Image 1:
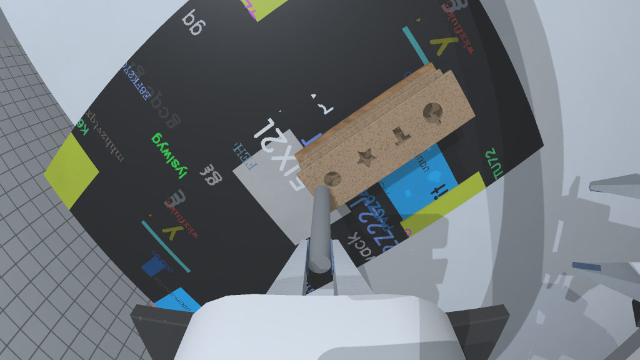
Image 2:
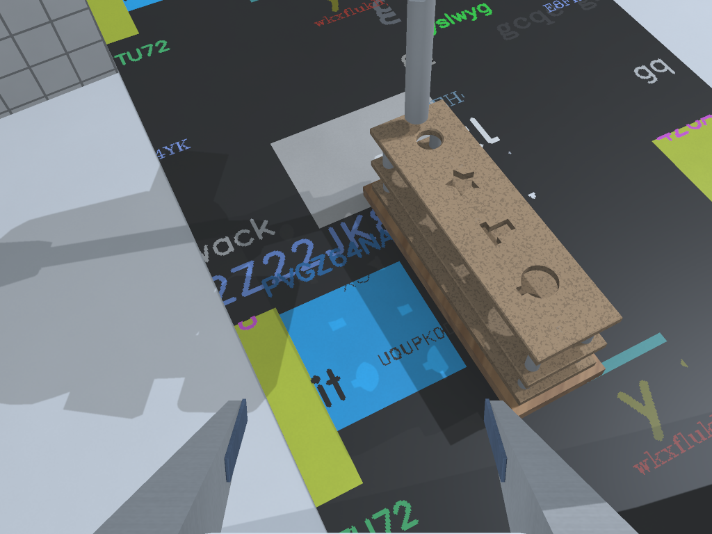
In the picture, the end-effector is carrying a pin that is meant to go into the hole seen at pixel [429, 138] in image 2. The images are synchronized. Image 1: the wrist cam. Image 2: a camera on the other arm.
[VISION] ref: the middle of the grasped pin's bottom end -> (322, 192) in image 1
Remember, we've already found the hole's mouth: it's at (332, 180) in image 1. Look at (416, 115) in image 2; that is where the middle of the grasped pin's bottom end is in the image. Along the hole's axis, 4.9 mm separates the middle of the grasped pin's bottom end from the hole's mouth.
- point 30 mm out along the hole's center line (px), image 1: (335, 201)
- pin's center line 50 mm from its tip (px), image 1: (320, 235)
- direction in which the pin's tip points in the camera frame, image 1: [0.02, -0.36, 0.93]
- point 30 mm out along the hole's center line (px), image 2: (433, 78)
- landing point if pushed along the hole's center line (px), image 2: (416, 124)
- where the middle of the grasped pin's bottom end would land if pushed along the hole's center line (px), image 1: (322, 188)
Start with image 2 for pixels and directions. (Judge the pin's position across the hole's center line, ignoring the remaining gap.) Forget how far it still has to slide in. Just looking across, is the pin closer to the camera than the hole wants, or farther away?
farther away
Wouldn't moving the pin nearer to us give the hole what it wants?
Yes
